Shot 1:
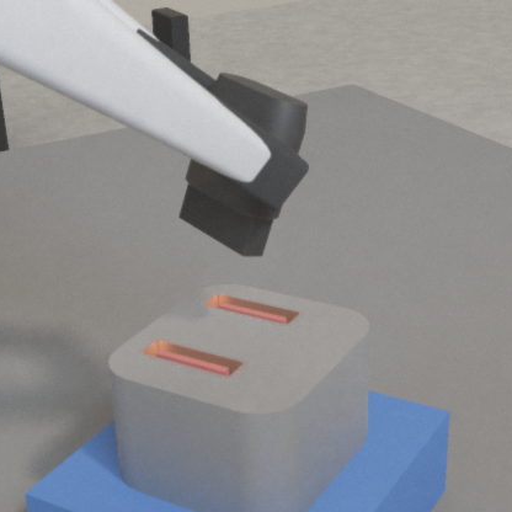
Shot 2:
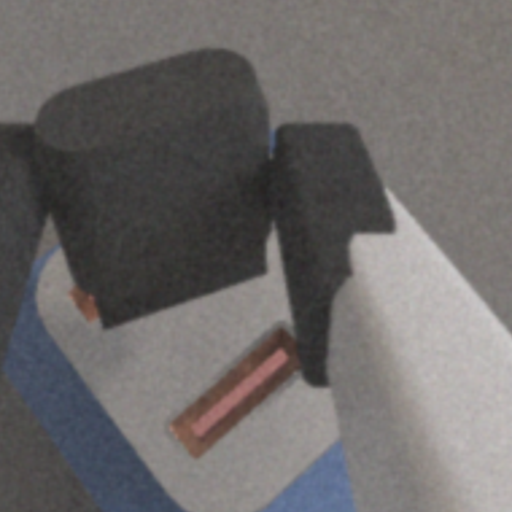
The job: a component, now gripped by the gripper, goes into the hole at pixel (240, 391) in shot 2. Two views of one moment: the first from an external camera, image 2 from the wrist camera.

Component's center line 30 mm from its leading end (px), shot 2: [155, 145]
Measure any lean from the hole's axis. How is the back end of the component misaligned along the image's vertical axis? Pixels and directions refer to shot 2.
Tilted up
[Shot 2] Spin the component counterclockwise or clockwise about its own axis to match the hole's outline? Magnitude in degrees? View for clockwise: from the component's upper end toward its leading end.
Counterclockwise, 18 degrees
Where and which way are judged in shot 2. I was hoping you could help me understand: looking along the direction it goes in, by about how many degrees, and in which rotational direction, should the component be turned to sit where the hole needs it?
18° counterclockwise
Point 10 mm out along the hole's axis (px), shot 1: [189, 323]
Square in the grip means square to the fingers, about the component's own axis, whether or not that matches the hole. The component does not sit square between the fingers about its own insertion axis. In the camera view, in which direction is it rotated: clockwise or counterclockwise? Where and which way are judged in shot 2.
Counterclockwise
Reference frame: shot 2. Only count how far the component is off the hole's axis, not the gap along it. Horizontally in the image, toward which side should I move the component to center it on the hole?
The right.
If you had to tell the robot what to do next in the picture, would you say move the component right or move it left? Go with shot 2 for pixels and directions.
I'd say move it right.
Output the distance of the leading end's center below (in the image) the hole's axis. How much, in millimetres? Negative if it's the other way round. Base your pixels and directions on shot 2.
-11.6
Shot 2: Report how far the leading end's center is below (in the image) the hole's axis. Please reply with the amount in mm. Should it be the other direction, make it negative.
-11.6
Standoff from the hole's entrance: 28.3 mm
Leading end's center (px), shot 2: [180, 284]
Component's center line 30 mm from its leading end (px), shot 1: [253, 122]
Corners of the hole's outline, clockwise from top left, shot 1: [140, 352], [157, 340], [244, 362], [228, 376]
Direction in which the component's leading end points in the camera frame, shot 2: [0.10, 0.71, 0.70]
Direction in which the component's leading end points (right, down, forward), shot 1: [-0.27, 0.91, 0.33]
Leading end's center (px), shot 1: [219, 236]
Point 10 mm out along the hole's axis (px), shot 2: [238, 382]
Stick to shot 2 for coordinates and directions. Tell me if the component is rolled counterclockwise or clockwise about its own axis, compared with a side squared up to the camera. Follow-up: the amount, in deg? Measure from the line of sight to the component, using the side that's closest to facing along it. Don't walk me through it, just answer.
Counterclockwise, 10 degrees
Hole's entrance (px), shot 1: [191, 357]
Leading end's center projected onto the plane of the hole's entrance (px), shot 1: [224, 335]
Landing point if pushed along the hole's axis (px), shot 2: [194, 325]
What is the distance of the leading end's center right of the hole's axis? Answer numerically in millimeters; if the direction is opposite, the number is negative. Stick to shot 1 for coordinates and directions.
8.8
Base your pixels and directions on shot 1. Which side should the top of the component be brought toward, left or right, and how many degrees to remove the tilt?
Left, 19°
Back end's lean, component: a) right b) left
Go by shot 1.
a
